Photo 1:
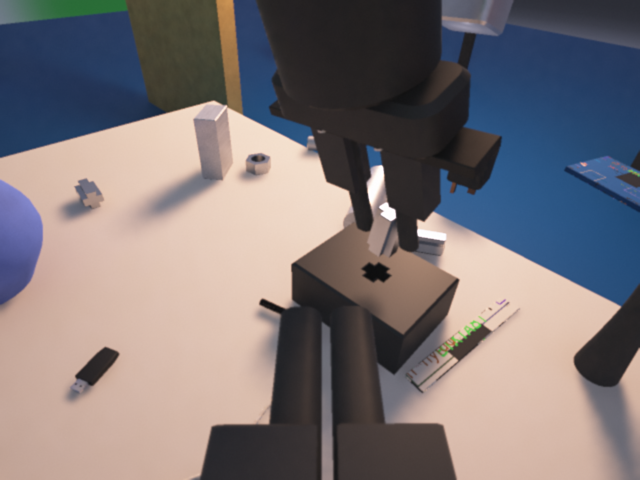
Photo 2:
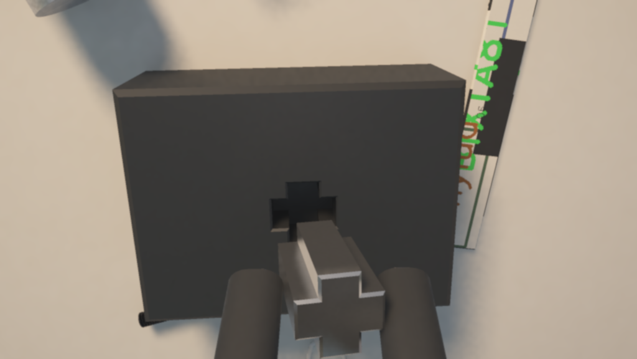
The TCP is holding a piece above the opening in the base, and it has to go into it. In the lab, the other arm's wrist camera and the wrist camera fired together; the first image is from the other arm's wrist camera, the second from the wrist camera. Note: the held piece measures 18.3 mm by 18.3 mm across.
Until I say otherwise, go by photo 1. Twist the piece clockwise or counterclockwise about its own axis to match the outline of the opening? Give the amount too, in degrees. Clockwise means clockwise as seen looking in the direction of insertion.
0.0 degrees
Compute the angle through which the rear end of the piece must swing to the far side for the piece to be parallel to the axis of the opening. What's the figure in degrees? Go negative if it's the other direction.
0.7
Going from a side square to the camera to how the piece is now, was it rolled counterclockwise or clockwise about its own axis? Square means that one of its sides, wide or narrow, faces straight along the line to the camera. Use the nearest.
Clockwise
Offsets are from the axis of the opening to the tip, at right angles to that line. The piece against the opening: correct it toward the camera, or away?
away
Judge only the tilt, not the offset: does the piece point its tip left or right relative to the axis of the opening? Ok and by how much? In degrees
7.2 degrees left
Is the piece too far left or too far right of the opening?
right
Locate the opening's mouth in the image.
x=376, y=272
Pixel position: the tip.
x=381, y=248
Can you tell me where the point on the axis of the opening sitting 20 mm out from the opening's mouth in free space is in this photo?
x=379, y=250
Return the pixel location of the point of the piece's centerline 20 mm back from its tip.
x=389, y=224
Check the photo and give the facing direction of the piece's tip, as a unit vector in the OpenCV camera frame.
[-0.15, 0.74, 0.65]
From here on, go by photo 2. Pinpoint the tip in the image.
x=314, y=255
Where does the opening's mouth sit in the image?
x=304, y=214
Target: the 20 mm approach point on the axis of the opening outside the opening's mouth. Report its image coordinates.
x=307, y=244
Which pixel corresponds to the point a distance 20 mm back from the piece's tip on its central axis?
x=330, y=292
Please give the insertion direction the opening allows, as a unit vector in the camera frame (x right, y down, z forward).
[-0.07, -0.33, 0.94]
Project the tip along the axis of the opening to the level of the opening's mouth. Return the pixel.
x=310, y=217
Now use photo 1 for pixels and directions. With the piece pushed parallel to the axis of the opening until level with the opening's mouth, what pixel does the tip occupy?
x=377, y=274
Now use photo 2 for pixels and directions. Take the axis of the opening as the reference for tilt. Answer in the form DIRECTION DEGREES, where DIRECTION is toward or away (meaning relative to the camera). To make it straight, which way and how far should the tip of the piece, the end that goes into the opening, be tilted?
toward 2.4
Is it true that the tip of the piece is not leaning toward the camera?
Yes
